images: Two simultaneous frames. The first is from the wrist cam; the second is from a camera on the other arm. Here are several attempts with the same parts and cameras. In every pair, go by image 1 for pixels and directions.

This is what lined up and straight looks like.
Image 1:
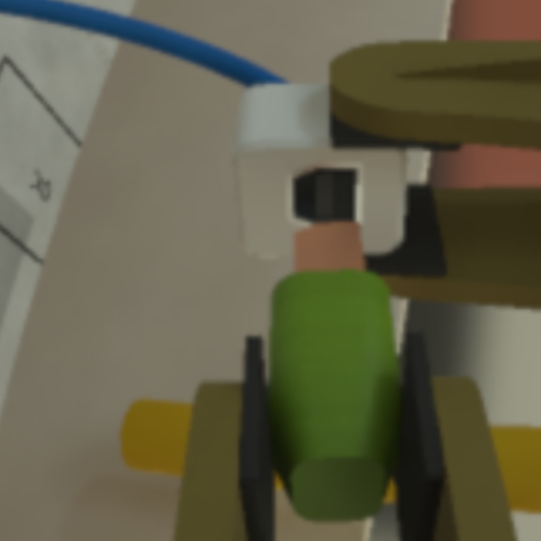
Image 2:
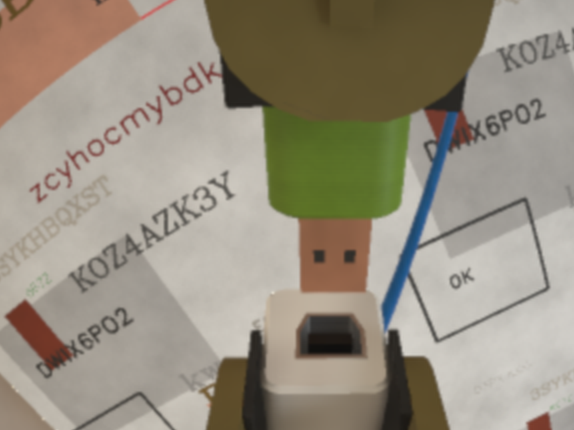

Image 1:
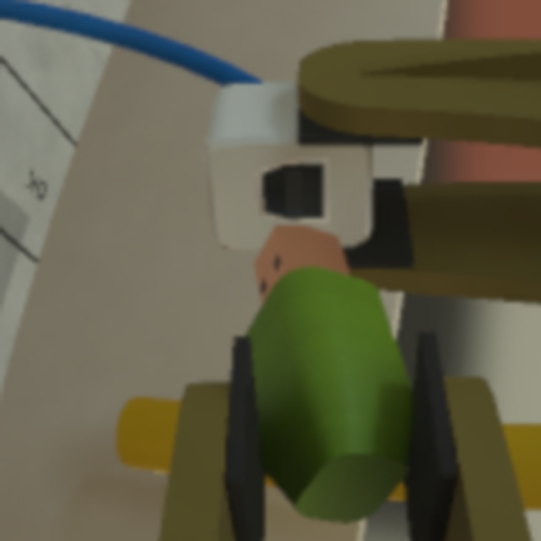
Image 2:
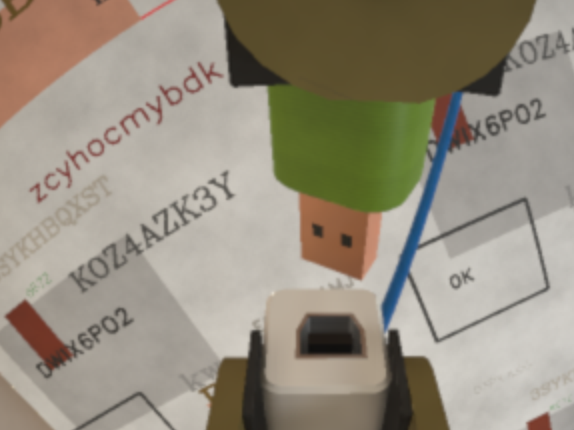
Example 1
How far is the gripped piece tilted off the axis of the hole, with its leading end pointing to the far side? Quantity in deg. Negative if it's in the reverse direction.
0
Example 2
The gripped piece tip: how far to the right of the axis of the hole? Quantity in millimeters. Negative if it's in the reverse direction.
0.0
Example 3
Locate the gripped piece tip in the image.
(292, 252)
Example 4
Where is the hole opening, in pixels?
(293, 192)
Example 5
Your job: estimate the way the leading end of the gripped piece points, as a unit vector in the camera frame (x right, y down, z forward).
[-0.18, -0.77, 0.62]

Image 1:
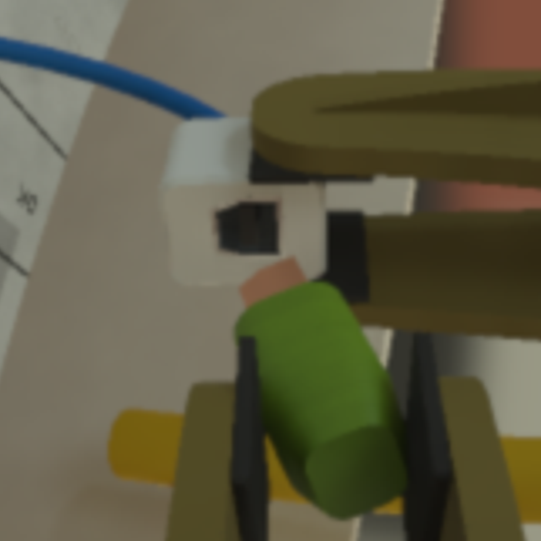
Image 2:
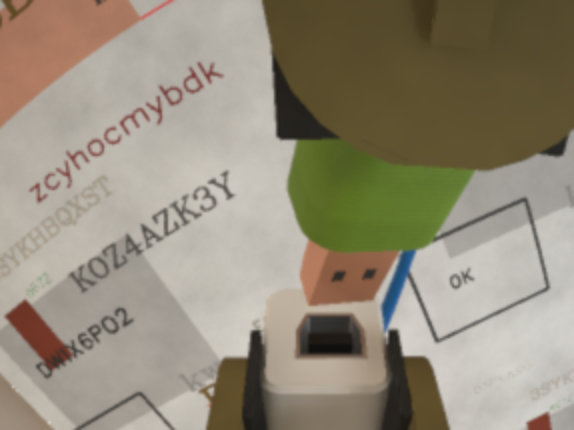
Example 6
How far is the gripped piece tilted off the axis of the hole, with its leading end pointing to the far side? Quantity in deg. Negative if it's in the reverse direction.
14
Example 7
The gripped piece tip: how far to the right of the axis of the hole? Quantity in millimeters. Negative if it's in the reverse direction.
3.8
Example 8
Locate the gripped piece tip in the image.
(275, 294)
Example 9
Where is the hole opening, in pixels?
(247, 229)
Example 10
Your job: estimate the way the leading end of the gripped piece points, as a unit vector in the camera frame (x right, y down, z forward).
[-0.26, -0.60, 0.76]

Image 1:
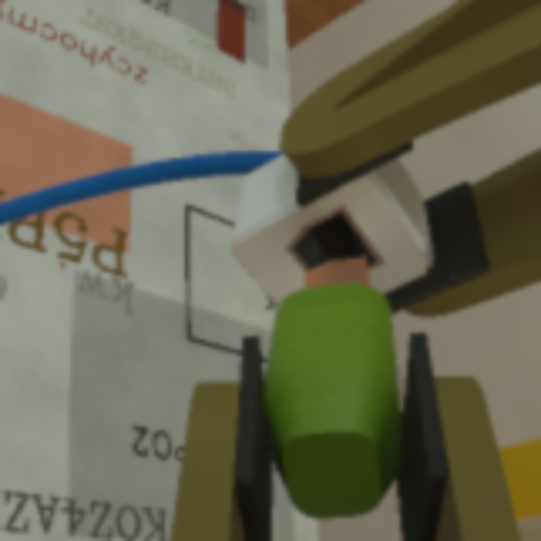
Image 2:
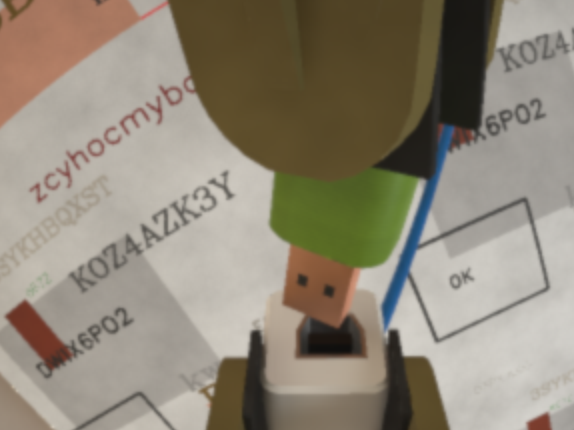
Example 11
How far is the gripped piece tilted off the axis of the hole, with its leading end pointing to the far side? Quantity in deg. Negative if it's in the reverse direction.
9
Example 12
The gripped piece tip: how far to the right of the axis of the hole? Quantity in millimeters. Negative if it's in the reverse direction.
0.7
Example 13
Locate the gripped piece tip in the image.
(339, 290)
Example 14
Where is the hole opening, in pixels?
(332, 251)
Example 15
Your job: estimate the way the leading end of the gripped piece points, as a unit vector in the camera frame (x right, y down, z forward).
[0.03, -0.62, 0.78]

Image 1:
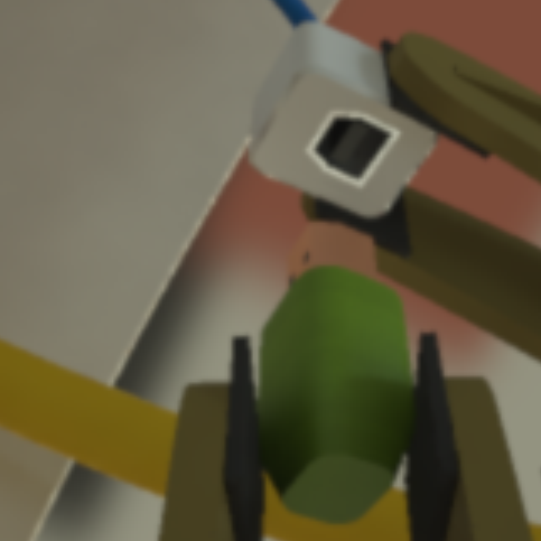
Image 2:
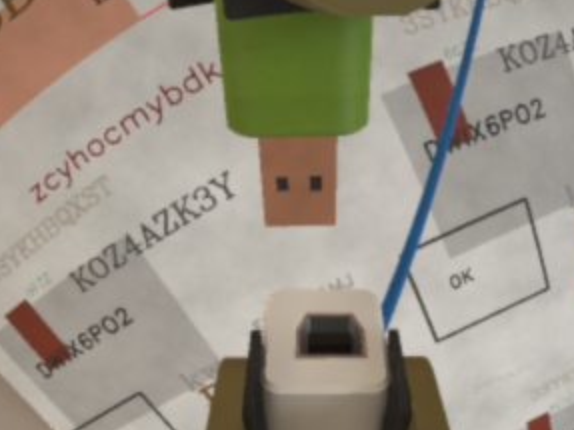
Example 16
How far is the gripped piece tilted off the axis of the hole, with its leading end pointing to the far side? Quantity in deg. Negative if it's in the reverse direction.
0
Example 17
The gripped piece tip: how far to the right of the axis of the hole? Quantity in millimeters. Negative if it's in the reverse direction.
-3.7
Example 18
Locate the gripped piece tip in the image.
(327, 249)
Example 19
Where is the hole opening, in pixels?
(350, 145)
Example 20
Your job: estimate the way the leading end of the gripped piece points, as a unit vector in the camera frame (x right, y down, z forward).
[-0.03, -0.78, 0.63]

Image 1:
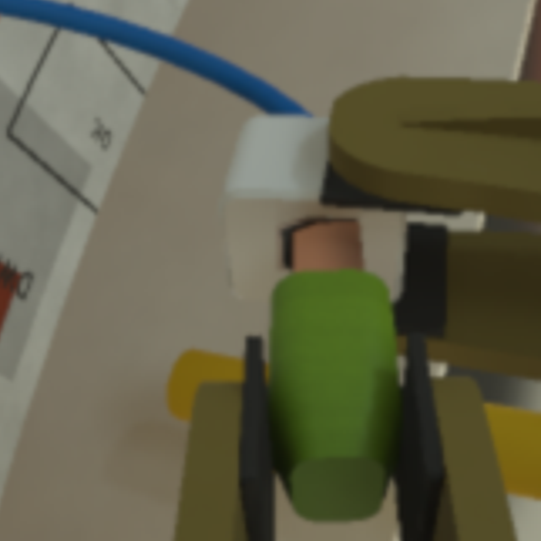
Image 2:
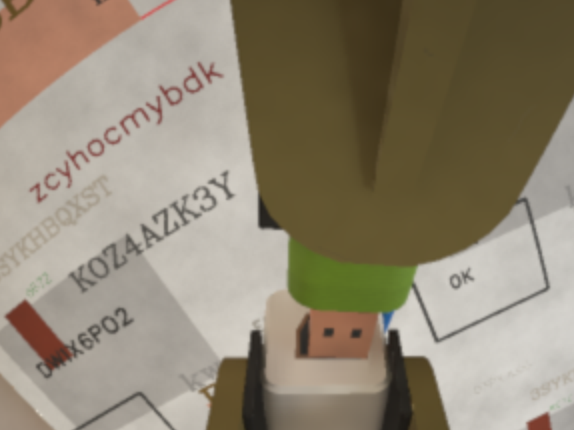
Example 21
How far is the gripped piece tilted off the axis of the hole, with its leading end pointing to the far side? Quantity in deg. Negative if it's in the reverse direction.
5
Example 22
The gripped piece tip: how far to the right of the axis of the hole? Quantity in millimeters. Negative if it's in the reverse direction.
1.2
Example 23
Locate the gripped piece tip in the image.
(327, 249)
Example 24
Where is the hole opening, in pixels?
(316, 249)
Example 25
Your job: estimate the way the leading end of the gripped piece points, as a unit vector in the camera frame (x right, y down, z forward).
[-0.03, -0.78, 0.63]
